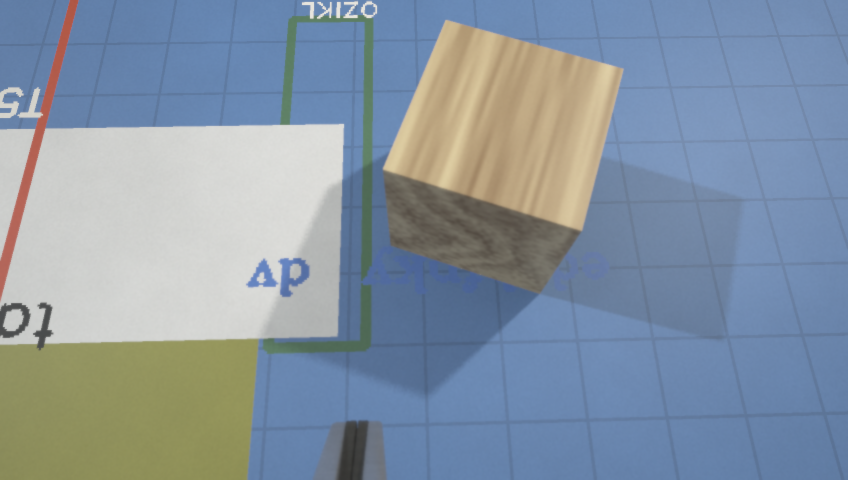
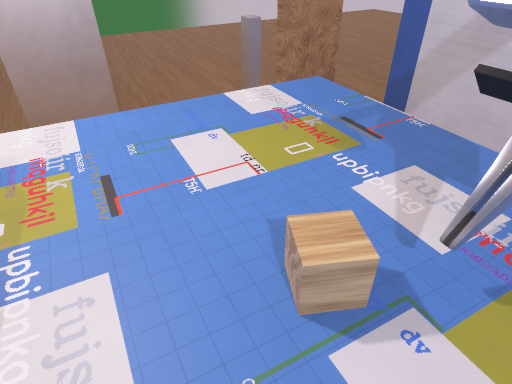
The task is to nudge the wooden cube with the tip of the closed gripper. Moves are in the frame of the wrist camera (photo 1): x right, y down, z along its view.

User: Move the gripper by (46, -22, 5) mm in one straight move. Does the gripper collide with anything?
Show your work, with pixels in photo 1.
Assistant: Path of the gripper's tip: (358, 431) to (602, 307)
Height above the table: 31 mm to 36 mm
Nothing is in the way.
Answer: No
